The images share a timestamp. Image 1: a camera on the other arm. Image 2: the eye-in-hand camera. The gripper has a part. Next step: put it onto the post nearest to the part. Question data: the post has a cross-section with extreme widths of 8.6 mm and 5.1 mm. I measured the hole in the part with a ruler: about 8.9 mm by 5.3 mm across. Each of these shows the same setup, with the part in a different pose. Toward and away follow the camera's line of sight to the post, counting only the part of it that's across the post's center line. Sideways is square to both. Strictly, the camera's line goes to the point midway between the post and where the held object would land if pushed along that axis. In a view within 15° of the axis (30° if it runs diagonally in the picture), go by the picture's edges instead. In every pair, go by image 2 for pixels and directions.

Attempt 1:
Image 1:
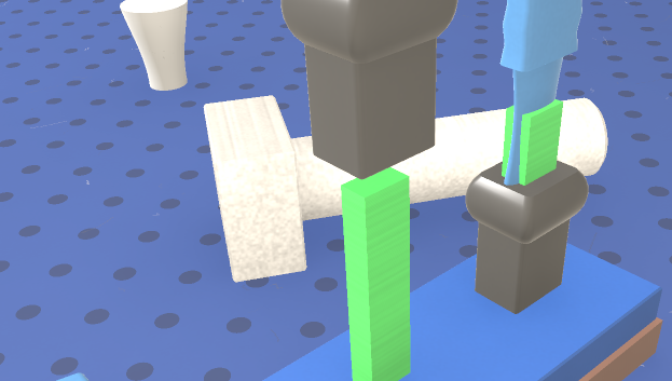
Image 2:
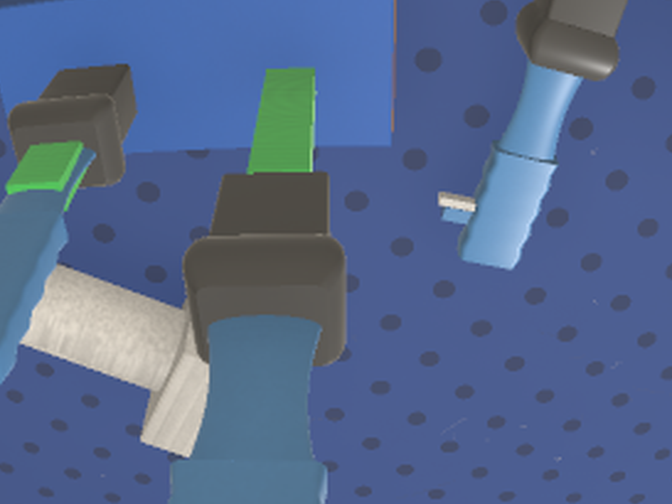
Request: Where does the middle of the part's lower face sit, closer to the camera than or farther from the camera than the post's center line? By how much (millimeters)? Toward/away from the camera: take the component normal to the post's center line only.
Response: 0.0 mm
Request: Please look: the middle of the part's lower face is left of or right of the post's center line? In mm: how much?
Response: 0.0 mm
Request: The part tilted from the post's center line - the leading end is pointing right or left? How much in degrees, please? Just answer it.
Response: 0°

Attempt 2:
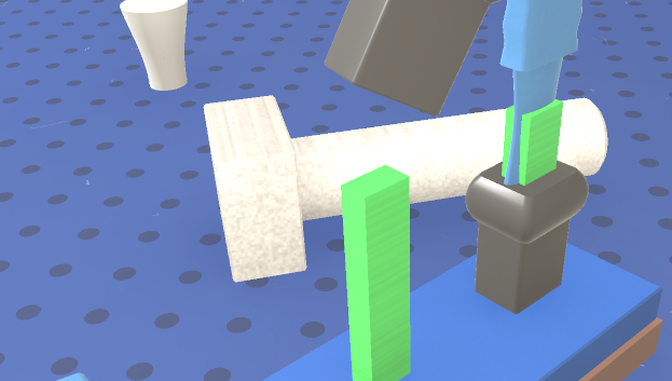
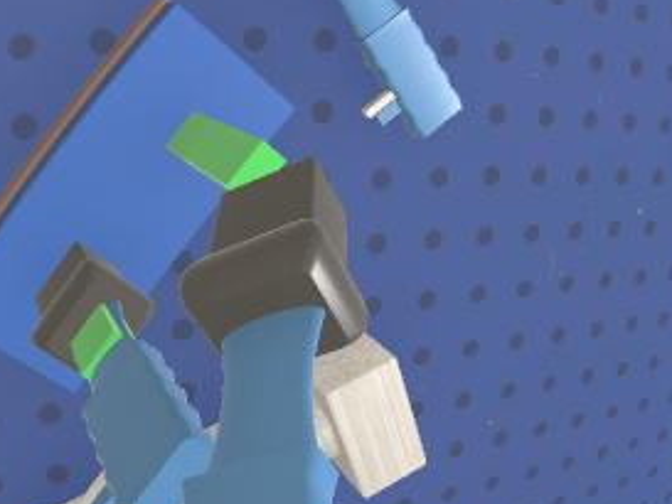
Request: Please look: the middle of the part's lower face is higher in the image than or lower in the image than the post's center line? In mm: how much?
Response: 2.1 mm lower
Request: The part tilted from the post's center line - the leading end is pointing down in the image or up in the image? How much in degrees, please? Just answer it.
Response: 29° up
